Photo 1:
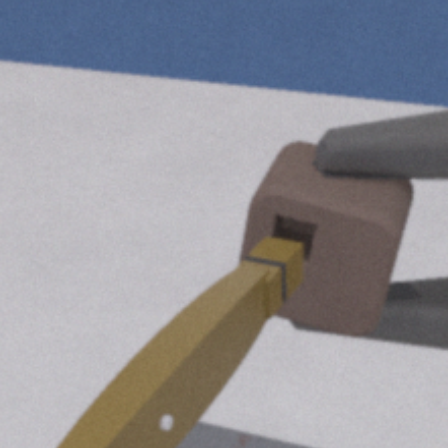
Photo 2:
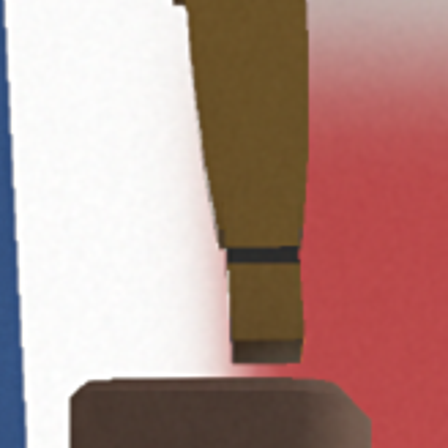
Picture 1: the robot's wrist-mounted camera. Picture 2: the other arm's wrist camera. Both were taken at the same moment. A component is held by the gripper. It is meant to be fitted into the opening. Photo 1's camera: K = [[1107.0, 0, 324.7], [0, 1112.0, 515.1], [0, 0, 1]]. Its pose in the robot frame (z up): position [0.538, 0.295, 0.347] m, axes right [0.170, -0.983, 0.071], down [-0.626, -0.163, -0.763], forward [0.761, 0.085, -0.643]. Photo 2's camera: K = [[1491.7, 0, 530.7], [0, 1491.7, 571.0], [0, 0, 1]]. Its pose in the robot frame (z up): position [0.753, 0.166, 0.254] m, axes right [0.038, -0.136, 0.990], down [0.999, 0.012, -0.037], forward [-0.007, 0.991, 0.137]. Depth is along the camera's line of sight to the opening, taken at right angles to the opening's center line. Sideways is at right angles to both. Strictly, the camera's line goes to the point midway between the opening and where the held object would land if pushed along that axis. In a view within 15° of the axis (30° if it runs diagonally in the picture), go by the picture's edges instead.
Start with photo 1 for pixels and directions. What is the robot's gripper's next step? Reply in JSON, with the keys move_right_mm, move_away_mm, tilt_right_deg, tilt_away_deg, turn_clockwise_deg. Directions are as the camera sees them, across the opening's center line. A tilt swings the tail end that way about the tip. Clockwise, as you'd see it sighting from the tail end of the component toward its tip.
{"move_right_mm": -0.3, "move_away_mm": -1.3, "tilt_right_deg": 10, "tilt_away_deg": -8, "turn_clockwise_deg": 12}
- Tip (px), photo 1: (285, 257)
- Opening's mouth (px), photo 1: (292, 239)
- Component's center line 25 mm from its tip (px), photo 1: (228, 321)
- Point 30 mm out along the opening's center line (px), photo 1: (258, 310)
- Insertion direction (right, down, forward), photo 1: [0.17, -0.60, 0.79]
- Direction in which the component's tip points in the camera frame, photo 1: [0.37, -0.60, 0.71]
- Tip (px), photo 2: (267, 352)
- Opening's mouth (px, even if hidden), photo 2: (279, 402)
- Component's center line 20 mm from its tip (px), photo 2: (256, 181)
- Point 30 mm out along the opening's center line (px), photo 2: (280, 124)
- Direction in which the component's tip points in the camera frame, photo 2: [0.10, 0.97, -0.21]
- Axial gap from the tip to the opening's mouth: 5.4 mm
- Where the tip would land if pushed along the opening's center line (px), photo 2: (267, 402)
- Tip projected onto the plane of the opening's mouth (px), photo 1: (290, 246)
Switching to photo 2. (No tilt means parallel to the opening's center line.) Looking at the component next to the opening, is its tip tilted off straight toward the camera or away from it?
Its tip is tilted off toward the camera.
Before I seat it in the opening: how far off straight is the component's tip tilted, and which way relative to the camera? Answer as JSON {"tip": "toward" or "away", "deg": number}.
{"tip": "toward", "deg": 12}
